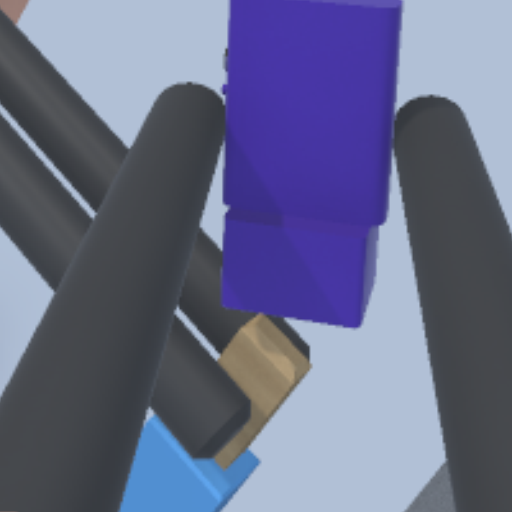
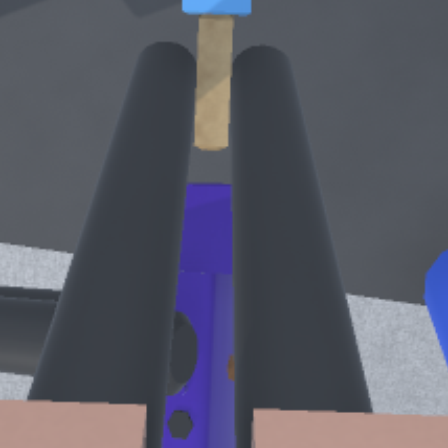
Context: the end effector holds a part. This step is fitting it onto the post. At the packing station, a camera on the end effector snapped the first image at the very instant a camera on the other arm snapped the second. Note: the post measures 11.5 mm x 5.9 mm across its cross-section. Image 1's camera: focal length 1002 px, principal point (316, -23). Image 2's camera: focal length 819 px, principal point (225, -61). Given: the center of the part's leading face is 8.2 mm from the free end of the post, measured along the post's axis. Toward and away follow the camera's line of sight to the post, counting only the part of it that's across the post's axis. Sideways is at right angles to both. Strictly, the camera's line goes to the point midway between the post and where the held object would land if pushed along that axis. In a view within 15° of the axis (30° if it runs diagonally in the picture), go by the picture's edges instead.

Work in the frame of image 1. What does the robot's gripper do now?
Swing the part's tail end 30° right and 5° closer to the camera, pivoting on its leading end. Roll it 19° clockwise, as seen from its tail end. Move the part 2 mm right and 2 mm closer to the camera. Then guide it straight on.
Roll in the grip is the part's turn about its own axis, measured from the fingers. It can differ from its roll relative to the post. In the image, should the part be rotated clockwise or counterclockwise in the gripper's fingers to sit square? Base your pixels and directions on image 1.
counterclockwise
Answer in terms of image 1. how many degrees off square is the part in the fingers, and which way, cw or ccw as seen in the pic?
11° cw
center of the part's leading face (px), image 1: (300, 292)
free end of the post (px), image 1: (281, 341)
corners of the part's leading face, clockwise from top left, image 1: (247, 259), (376, 278), (360, 330), (218, 308)
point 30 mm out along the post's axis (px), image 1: (381, 210)
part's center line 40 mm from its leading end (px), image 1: (313, 39)
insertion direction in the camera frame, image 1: [-0.49, 0.77, 0.42]
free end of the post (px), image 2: (211, 140)
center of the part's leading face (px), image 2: (216, 188)
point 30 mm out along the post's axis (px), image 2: (204, 290)
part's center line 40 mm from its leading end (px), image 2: (204, 441)
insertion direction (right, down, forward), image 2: [0.04, -0.99, -0.16]
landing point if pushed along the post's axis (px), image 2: (218, 146)
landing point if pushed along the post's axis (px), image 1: (275, 326)
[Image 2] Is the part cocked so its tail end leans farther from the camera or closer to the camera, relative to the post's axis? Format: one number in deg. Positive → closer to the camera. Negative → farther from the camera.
30
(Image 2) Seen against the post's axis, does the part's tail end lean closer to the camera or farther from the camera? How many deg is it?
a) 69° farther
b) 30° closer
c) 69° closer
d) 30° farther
b
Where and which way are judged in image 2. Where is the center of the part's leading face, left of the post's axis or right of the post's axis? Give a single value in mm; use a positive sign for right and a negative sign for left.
1
